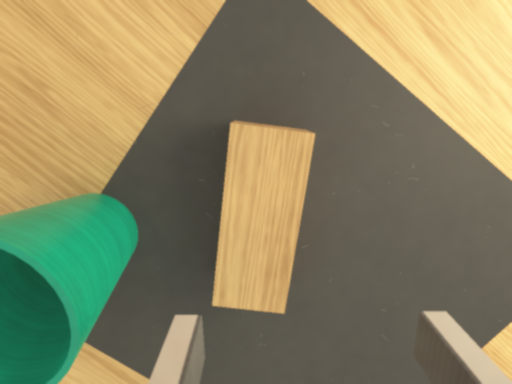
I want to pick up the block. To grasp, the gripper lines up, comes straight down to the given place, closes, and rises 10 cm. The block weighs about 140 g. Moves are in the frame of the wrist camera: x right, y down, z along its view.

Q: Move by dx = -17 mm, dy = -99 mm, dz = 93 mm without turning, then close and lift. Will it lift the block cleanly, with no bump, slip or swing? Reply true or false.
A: false
